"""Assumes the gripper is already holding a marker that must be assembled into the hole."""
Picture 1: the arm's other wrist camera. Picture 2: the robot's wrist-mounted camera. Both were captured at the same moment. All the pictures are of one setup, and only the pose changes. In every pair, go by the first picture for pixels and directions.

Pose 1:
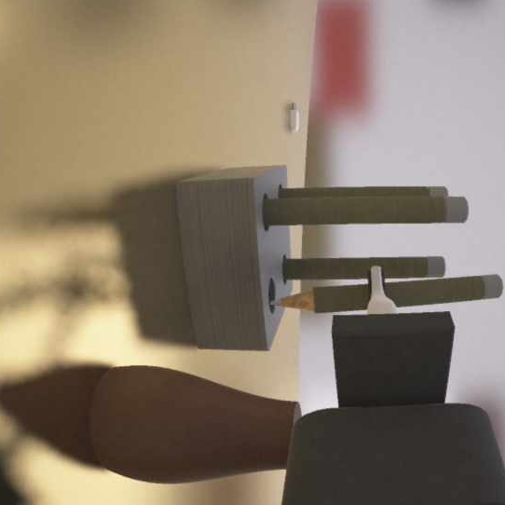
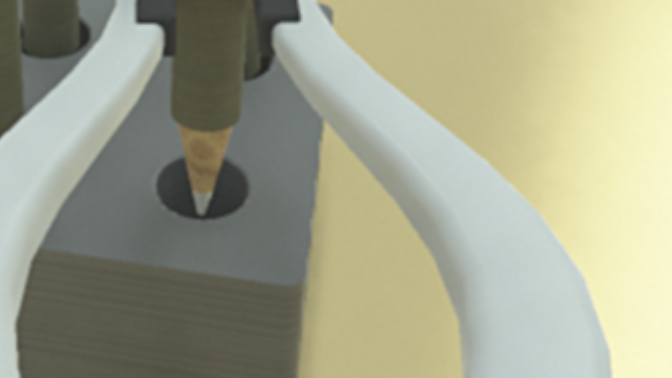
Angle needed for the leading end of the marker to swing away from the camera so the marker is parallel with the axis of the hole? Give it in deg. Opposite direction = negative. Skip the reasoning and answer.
6
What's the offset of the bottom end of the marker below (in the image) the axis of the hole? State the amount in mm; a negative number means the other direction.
4
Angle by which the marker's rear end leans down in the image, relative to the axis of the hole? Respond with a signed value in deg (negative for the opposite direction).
-3
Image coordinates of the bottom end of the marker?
(270, 302)
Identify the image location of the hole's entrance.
(272, 295)
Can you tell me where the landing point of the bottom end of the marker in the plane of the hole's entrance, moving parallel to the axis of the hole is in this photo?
(269, 302)

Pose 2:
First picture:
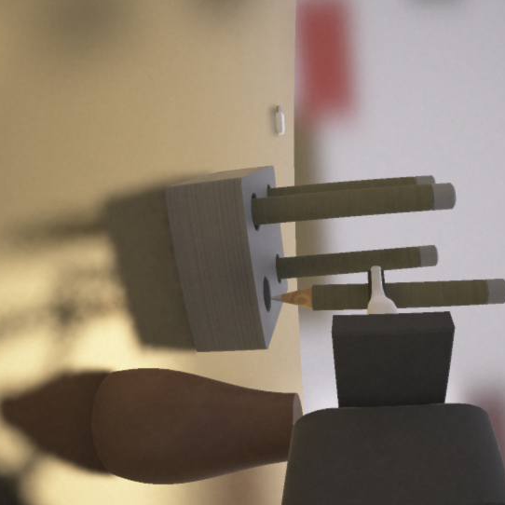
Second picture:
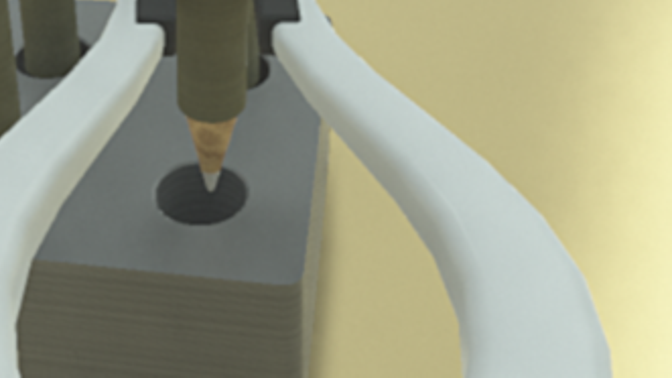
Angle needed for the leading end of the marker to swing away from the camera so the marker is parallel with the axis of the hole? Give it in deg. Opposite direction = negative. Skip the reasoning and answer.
-2
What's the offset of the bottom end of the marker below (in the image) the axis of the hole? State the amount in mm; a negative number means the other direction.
2
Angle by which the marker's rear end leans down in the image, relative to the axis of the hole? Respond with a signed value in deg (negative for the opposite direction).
3
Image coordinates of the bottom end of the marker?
(271, 298)
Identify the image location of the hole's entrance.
(267, 293)
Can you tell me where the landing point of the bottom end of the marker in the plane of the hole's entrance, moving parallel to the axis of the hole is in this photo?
(267, 298)

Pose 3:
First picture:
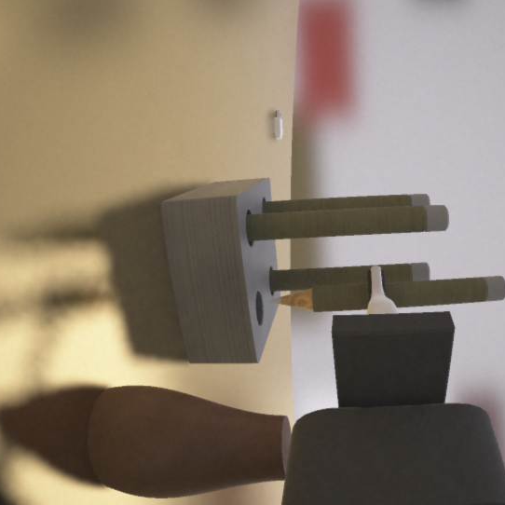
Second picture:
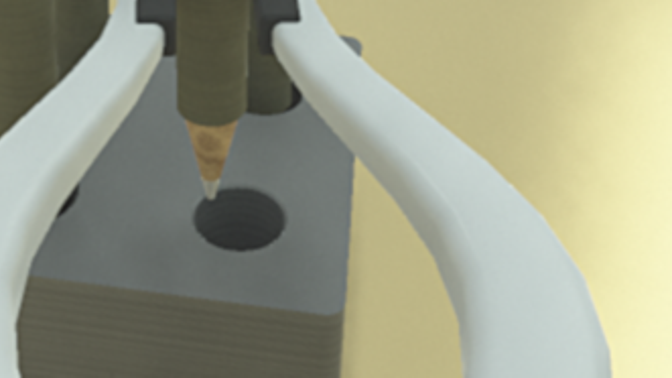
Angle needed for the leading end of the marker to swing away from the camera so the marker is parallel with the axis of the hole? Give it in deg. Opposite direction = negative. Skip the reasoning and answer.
0
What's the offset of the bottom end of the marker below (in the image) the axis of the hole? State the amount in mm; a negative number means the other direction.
-3
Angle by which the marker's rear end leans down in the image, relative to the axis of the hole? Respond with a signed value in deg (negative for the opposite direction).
0
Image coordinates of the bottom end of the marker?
(270, 300)
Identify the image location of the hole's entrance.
(259, 308)
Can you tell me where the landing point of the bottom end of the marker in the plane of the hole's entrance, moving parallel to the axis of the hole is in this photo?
(257, 301)

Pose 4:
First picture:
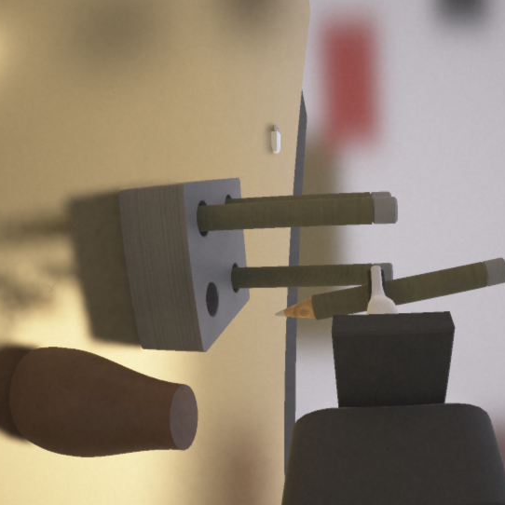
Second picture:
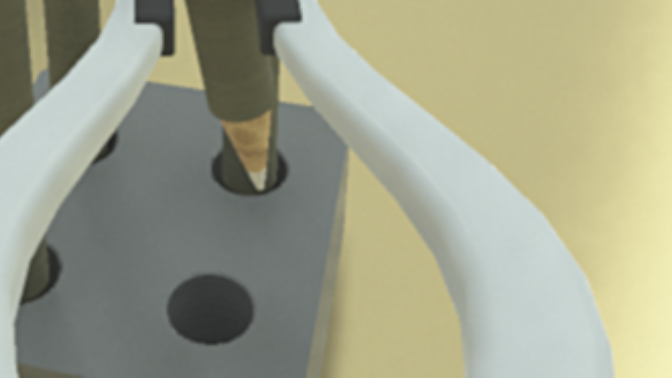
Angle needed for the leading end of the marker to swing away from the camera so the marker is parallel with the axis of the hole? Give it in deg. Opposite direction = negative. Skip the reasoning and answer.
-5
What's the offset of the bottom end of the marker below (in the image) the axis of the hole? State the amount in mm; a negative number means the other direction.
8
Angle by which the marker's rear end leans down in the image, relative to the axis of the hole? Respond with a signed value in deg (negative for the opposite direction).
-9
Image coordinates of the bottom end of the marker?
(275, 314)
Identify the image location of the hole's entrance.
(212, 298)
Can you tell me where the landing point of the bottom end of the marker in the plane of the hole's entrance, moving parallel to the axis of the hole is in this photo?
(216, 314)

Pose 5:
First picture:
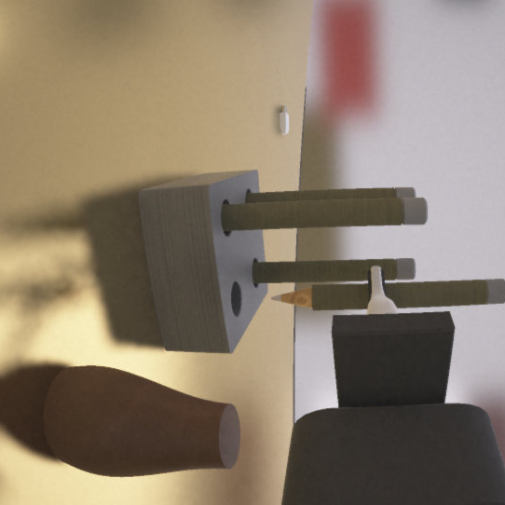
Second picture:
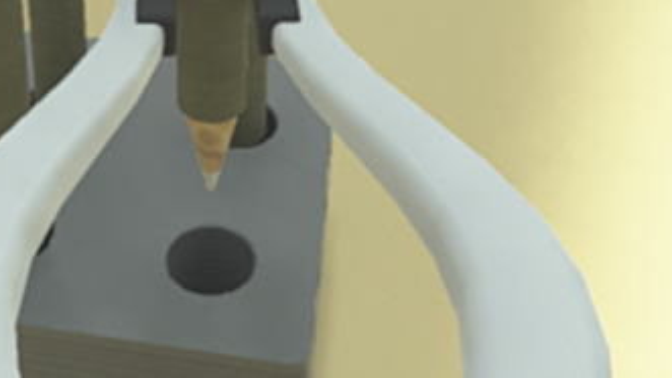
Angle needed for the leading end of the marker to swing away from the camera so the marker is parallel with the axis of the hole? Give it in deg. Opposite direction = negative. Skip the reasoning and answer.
0
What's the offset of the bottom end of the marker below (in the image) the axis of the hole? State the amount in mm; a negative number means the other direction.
0
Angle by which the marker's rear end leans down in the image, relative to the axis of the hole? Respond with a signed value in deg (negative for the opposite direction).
0
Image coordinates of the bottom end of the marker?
(271, 298)
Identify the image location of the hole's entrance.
(236, 298)
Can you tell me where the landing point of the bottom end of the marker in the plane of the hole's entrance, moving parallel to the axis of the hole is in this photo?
(236, 298)
